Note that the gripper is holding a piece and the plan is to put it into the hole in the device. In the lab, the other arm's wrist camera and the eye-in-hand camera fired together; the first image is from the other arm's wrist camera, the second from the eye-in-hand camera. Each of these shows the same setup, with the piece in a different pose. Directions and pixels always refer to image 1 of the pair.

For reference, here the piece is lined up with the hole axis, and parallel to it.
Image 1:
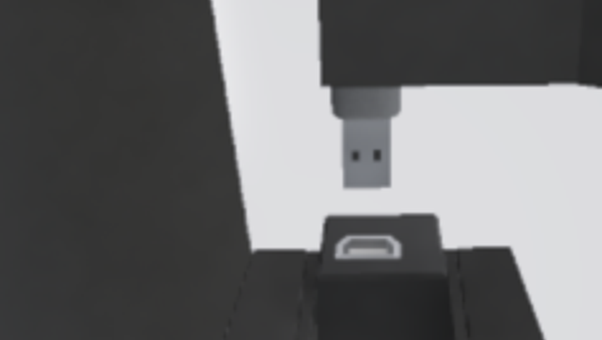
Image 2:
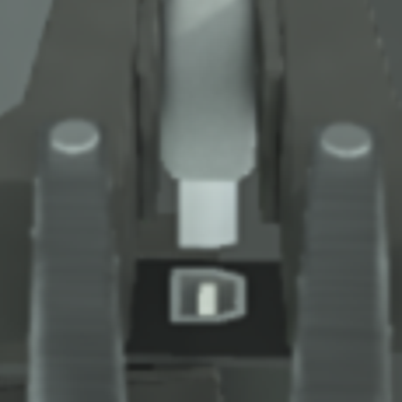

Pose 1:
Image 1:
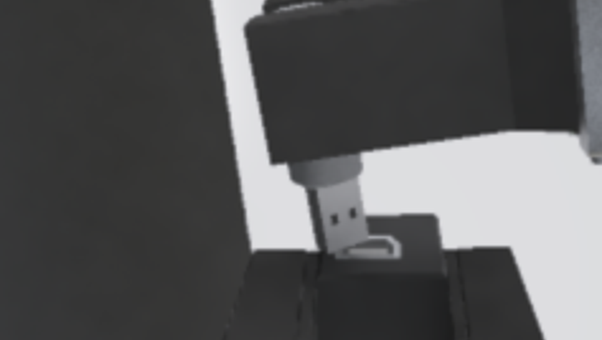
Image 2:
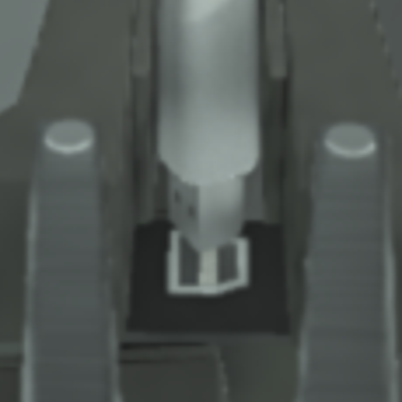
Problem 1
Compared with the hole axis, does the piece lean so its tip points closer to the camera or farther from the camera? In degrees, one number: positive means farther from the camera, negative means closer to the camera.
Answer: -1
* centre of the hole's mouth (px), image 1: [368, 246]
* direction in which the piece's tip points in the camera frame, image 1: [0.18, 0.91, 0.37]

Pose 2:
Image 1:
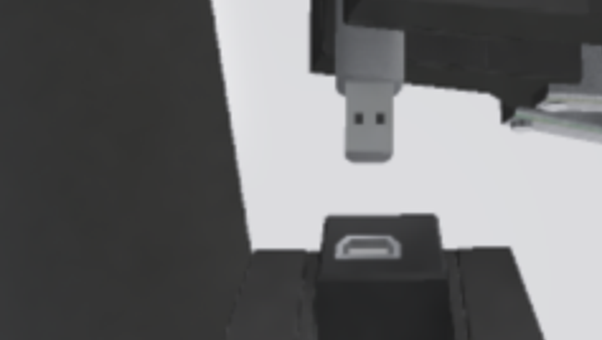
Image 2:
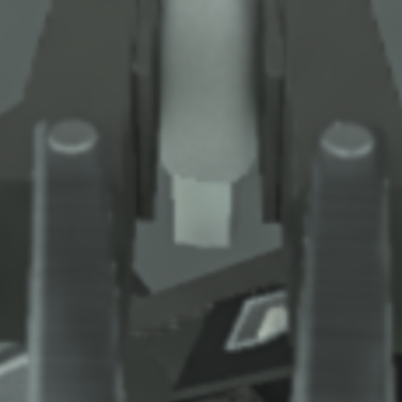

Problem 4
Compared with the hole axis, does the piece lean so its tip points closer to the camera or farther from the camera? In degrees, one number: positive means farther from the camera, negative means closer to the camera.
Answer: -32
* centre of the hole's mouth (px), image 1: [368, 246]
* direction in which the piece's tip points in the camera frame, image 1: [-0.02, 0.99, -0.14]

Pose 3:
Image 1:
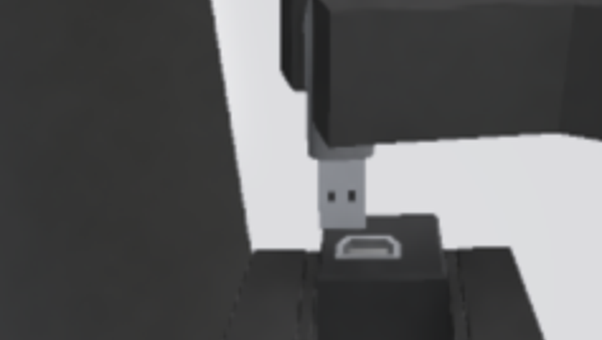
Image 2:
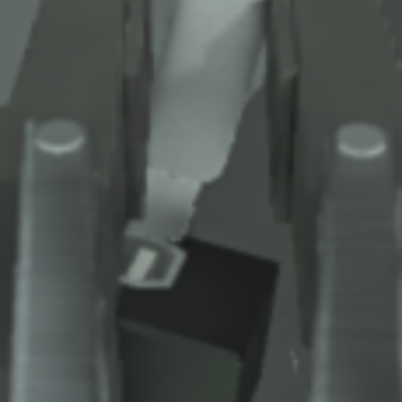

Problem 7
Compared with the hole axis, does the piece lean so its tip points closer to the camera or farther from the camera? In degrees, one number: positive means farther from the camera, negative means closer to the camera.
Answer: -8
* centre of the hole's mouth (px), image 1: [368, 246]
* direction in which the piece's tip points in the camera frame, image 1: [0.02, 0.96, 0.27]

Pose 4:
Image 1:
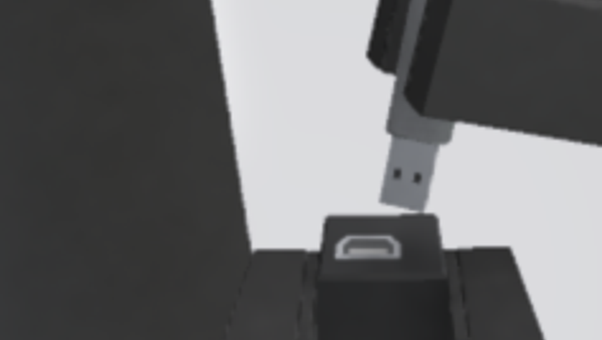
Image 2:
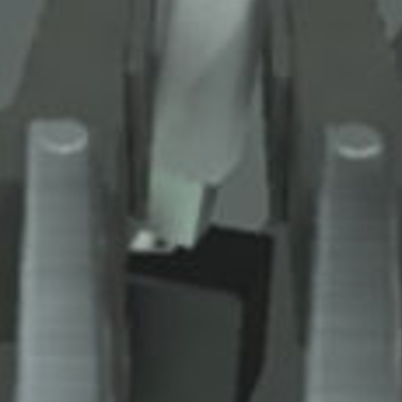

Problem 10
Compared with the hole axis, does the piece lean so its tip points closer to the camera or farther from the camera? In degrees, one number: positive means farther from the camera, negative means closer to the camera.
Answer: -9
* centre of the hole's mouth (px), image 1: [368, 246]
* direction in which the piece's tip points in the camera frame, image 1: [-0.18, 0.95, 0.26]
